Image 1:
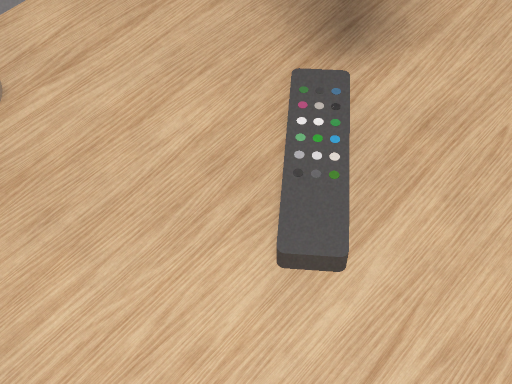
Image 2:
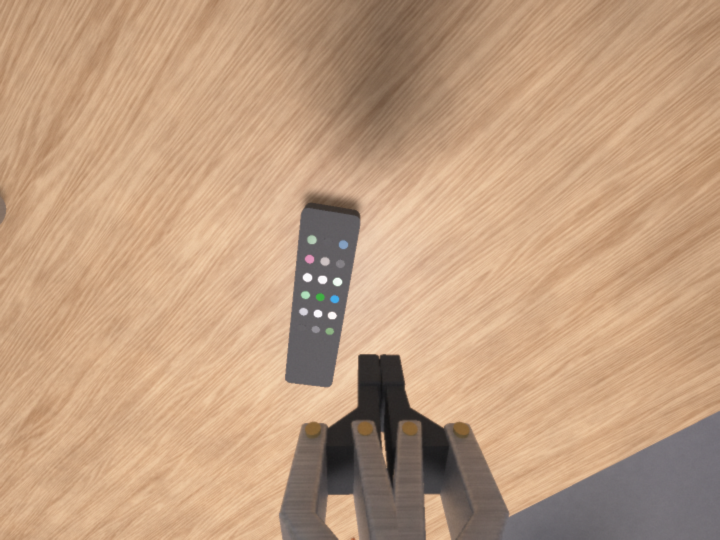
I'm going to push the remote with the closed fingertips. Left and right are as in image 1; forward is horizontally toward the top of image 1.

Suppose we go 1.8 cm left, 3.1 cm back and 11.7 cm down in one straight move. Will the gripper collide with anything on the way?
No
